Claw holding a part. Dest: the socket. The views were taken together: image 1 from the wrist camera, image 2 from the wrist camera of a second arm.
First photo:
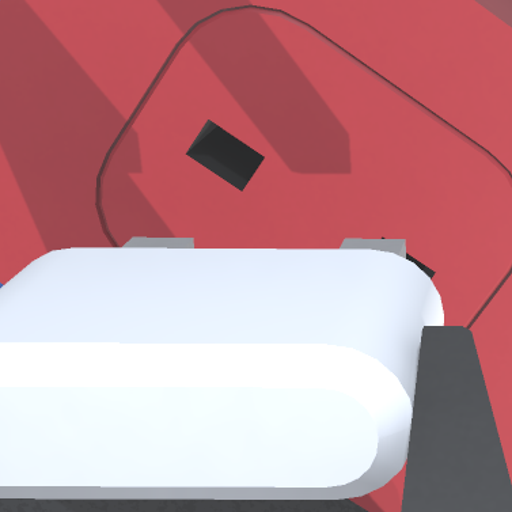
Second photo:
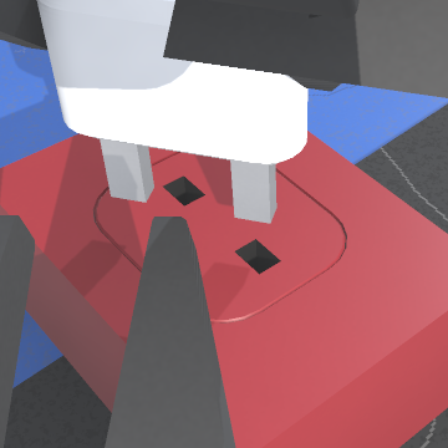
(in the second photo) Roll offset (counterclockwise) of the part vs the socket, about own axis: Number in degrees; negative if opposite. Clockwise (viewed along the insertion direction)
+36
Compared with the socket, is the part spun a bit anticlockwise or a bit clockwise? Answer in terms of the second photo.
anticlockwise
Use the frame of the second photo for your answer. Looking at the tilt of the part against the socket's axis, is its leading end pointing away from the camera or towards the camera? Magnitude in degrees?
0°
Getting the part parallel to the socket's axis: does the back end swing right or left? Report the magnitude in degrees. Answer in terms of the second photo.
0°
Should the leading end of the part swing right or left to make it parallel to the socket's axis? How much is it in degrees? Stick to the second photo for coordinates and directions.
0°
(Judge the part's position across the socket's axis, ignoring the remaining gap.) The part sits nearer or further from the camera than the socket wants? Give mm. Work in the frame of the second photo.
Nearer, 1 mm.
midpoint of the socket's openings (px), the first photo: [312, 214]
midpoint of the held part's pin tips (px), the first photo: [271, 254]
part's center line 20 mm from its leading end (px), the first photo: [222, 325]
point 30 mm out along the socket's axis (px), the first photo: [246, 314]
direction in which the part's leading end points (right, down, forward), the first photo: [-0.01, -0.34, 0.94]
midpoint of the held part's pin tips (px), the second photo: [194, 204]
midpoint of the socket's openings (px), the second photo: [219, 222]
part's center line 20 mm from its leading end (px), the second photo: [183, 111]
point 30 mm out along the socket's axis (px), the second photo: [208, 84]
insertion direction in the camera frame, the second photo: [-0.05, 0.74, 0.66]
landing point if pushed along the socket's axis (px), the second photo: [196, 229]
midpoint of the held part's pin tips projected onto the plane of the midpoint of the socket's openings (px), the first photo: [283, 237]
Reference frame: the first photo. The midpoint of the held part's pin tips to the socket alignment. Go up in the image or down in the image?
up
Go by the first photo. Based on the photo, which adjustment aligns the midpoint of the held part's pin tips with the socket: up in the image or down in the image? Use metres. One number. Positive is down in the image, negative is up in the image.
-0.003
